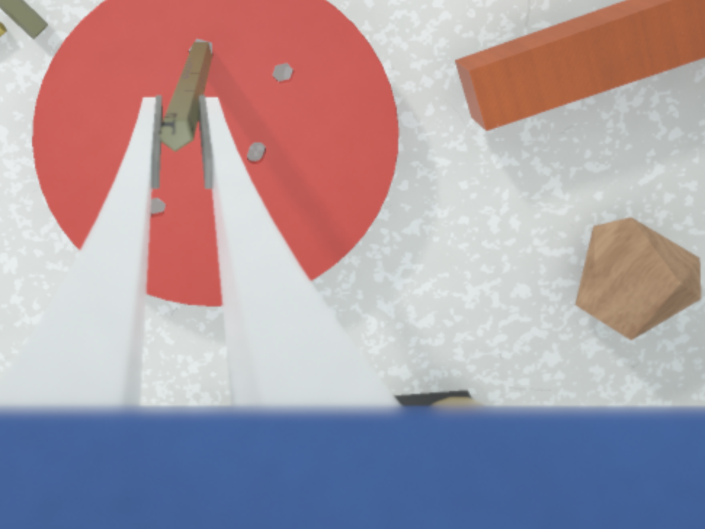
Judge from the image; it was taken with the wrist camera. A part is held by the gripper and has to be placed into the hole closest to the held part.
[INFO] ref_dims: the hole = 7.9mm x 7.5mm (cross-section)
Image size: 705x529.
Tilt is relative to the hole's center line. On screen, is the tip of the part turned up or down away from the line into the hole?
down
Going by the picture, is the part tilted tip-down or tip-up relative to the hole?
tip-down
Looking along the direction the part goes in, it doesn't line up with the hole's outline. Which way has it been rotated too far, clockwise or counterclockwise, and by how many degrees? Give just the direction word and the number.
counterclockwise 15
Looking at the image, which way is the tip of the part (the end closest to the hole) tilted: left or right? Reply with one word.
right
